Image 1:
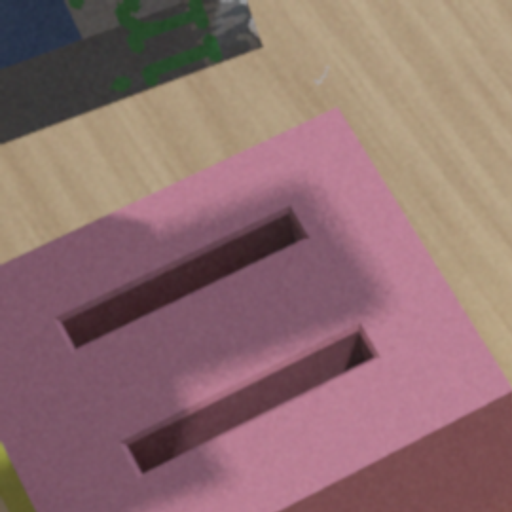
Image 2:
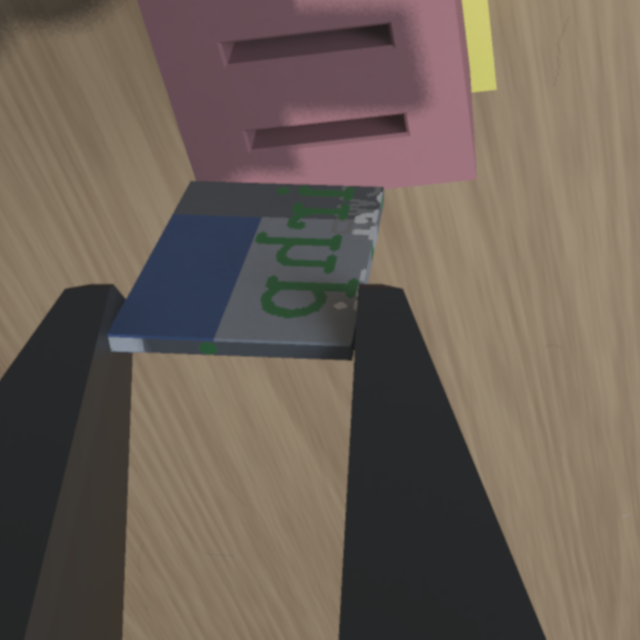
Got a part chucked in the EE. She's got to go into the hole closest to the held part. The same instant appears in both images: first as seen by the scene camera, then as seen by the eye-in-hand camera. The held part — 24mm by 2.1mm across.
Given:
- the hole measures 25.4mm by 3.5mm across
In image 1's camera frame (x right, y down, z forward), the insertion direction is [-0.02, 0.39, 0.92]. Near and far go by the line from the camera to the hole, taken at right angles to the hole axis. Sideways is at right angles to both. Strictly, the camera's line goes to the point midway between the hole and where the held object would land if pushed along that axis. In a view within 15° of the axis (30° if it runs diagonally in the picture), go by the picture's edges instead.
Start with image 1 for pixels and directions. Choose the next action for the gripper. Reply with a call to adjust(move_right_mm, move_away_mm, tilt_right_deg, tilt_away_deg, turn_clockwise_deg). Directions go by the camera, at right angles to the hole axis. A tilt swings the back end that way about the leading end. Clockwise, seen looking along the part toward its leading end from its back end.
adjust(-1.0, 1.7, 3, -6, -7)
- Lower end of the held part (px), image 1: [126, 89]
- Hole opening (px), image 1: [182, 277]
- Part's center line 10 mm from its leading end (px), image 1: [90, 11]
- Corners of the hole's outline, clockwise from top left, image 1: [59, 319], [288, 210], [303, 236], [74, 347]
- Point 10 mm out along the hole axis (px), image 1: [164, 228]
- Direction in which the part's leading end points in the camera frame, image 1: [0.07, 0.46, 0.88]
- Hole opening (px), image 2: [306, 45]
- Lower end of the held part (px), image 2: [287, 190]
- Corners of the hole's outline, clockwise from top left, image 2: [221, 44], [388, 25], [392, 46], [226, 65]
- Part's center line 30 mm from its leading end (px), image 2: [233, 336]
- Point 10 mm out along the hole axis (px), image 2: [299, 78]
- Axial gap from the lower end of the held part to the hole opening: 35.4 mm
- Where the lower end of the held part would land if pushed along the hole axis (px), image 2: [313, 55]
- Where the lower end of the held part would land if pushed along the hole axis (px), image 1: [197, 288]
